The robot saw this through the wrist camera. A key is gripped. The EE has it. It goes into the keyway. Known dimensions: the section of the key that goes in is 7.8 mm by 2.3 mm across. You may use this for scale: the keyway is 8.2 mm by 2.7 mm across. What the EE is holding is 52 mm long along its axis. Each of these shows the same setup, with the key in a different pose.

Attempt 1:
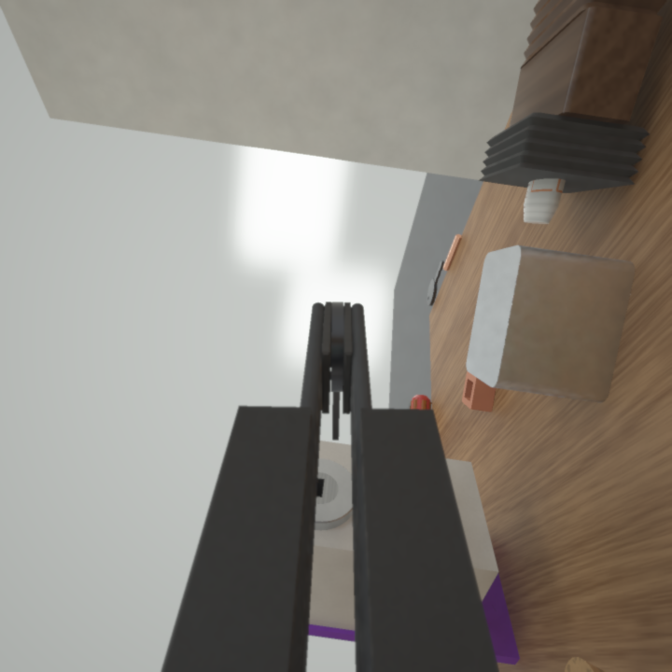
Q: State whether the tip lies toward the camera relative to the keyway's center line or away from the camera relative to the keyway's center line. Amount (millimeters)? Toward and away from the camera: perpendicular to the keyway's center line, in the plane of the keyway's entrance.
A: away, 3.8 mm
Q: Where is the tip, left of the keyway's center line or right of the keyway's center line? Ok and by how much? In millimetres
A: right, 2.7 mm
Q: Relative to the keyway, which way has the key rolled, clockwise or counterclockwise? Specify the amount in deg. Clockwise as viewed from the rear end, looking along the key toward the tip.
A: counterclockwise, 4°
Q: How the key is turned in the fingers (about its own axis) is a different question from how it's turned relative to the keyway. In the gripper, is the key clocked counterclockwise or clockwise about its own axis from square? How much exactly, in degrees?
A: counterclockwise, 1°
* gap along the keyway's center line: 22.0 mm

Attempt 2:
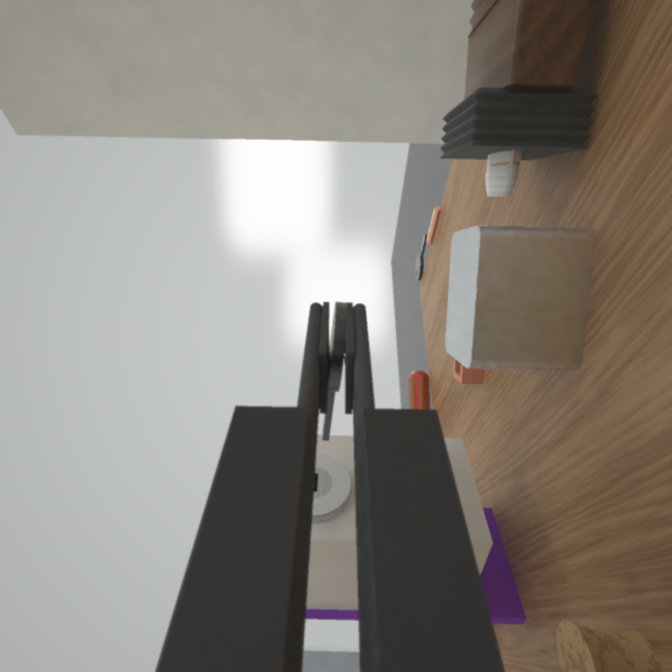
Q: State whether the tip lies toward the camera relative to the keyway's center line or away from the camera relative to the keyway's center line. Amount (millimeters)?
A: toward, 0.3 mm
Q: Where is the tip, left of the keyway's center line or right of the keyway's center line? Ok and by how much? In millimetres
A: right, 4.1 mm
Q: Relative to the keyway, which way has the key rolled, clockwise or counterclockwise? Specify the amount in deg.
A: 0°
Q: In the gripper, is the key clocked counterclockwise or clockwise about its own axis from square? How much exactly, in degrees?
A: 0°
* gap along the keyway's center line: 24.1 mm

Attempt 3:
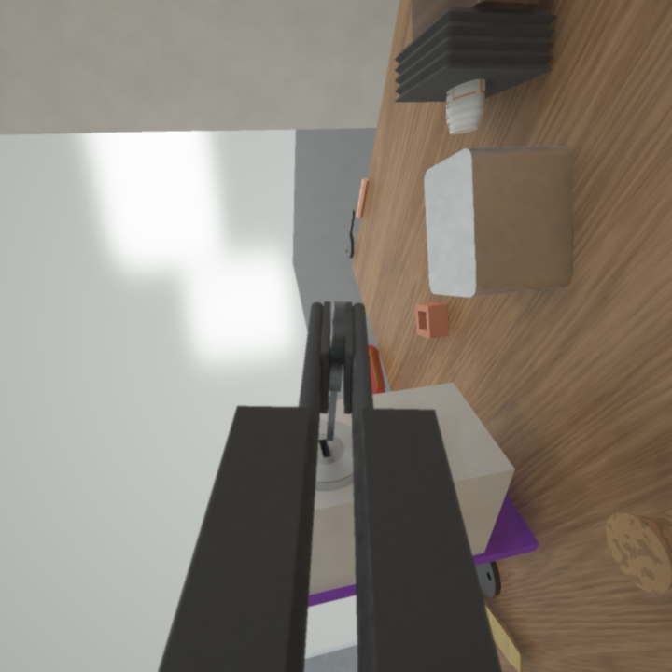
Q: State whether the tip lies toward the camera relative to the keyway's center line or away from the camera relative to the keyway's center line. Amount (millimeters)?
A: away, 1.7 mm
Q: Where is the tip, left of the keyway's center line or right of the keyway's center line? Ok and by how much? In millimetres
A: right, 1.6 mm
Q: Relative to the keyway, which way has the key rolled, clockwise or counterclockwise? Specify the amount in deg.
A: clockwise, 14°
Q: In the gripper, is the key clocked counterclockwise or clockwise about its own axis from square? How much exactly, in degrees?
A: 0°
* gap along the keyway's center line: 2.9 mm

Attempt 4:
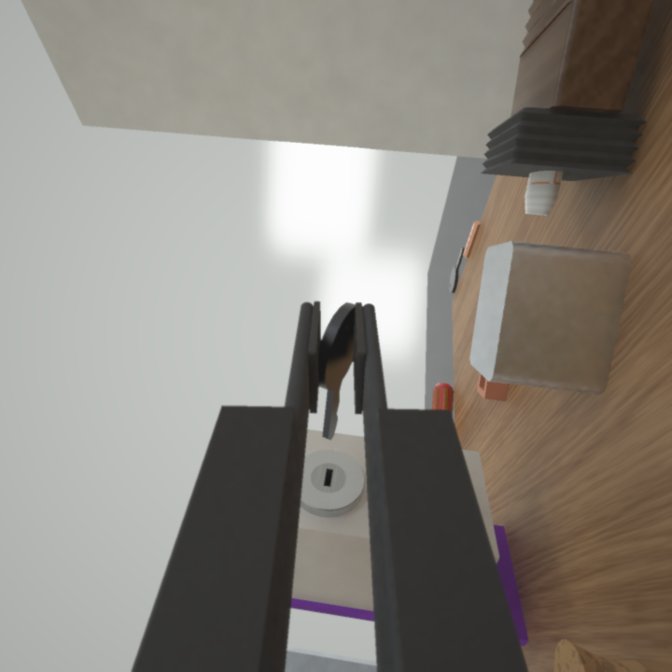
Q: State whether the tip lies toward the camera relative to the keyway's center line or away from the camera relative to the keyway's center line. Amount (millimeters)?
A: toward, 3.5 mm
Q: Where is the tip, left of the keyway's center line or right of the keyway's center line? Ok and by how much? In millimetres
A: left, 0.6 mm
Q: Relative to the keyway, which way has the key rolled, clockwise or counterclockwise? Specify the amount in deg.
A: clockwise, 18°
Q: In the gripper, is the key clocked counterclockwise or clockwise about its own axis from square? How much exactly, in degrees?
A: clockwise, 25°
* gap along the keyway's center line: 26.3 mm

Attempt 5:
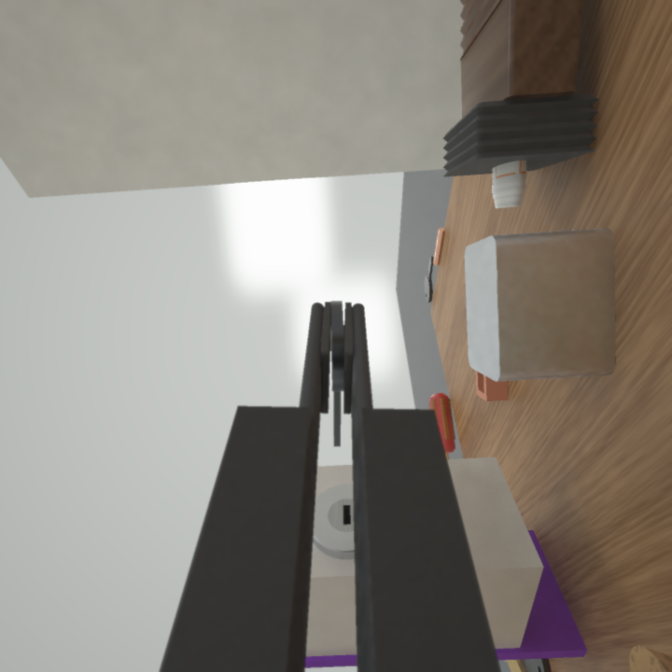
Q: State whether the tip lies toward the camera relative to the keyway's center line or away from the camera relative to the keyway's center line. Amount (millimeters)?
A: away, 5.9 mm
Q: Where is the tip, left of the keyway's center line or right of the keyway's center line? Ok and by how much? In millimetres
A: left, 1.3 mm
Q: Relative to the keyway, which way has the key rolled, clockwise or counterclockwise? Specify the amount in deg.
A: counterclockwise, 1°
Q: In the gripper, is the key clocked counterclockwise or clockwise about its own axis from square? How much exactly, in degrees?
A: counterclockwise, 2°
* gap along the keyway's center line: 28.6 mm

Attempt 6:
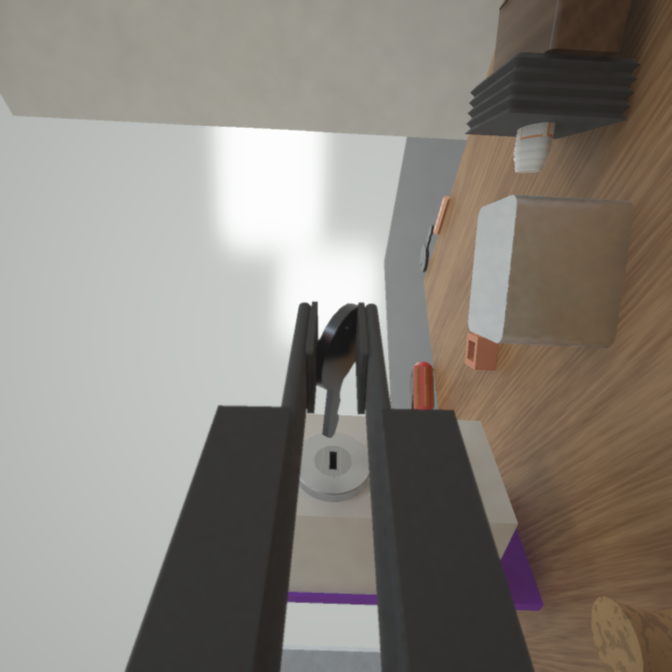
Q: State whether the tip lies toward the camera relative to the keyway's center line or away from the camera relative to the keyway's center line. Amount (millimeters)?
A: away, 0.4 mm
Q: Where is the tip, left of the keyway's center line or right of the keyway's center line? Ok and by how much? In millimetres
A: left, 1.6 mm
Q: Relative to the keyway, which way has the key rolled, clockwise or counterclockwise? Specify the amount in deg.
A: clockwise, 30°
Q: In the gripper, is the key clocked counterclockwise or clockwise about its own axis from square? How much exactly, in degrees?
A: clockwise, 30°
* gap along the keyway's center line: 12.8 mm

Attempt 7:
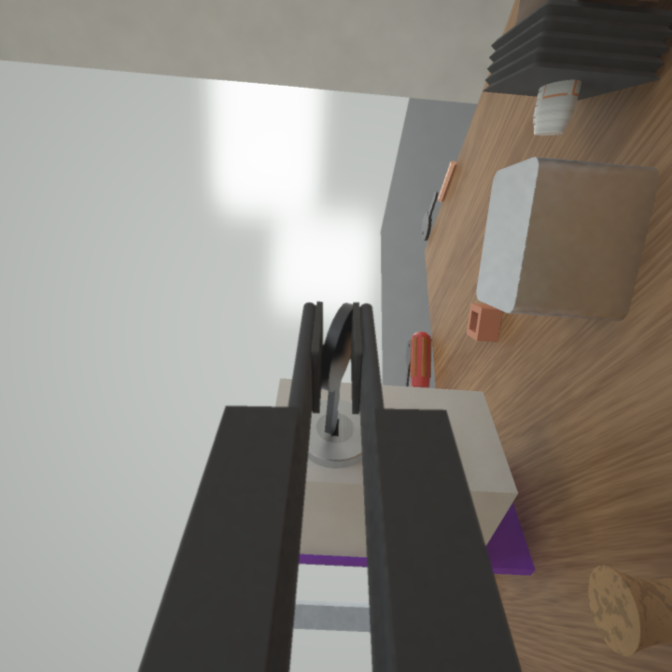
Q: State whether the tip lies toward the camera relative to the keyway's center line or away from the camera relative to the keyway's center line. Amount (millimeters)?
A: toward, 3.2 mm
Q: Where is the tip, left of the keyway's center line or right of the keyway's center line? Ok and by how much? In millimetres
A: left, 1.4 mm
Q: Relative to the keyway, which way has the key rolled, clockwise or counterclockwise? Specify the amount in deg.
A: clockwise, 19°
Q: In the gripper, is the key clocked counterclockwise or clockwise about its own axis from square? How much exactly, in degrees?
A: clockwise, 19°
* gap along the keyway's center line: 1.8 mm

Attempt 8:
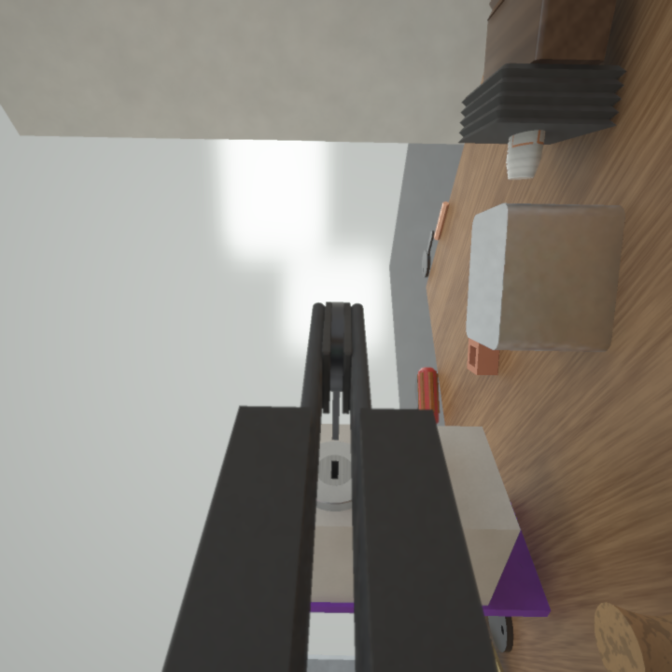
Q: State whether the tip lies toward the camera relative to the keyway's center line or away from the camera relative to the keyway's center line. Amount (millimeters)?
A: 0.0 mm
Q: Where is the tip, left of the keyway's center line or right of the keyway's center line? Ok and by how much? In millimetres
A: 0.0 mm
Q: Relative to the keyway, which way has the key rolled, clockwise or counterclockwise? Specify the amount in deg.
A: 0°
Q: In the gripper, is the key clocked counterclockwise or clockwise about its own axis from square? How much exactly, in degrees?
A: 0°
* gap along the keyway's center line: 16.7 mm
